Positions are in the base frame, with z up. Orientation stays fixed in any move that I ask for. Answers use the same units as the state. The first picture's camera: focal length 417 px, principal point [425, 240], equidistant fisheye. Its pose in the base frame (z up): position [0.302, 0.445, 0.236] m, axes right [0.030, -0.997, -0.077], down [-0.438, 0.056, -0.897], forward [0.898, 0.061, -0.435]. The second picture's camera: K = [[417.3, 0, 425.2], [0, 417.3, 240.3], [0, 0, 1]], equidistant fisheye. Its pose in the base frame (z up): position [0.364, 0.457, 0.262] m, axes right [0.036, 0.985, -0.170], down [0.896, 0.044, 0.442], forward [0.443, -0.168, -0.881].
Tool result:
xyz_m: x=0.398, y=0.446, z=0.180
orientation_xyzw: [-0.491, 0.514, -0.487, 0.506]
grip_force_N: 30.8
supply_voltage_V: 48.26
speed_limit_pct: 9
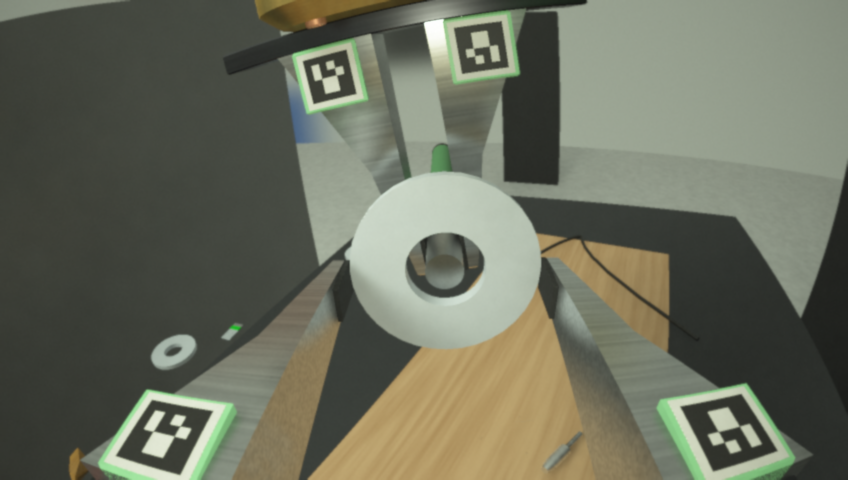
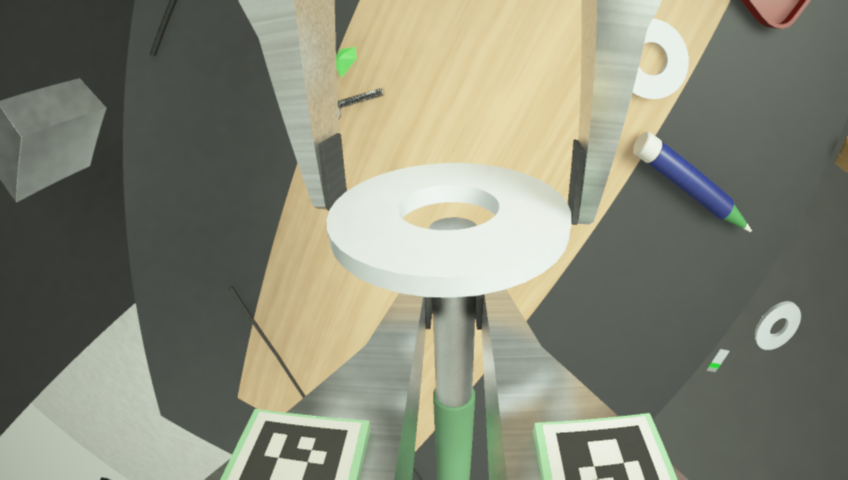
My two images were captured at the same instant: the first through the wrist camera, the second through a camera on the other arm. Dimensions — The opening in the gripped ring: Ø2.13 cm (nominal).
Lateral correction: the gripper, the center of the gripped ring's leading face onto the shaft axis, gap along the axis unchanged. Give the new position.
x=0.398, y=0.446, z=0.176
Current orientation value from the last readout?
[-0.491, 0.514, -0.487, 0.506]
